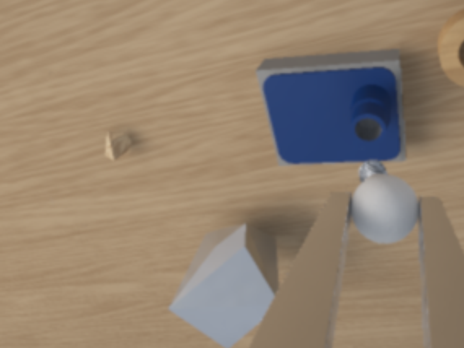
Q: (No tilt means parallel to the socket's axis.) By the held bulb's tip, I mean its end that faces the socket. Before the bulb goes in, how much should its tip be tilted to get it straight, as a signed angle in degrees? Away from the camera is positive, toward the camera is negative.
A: -6°
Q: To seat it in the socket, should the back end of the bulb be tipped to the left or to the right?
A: left
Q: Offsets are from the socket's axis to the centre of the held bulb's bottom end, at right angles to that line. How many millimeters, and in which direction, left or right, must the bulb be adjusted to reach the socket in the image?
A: 3.9 mm, left
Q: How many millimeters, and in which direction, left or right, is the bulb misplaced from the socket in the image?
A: 3.9 mm, right
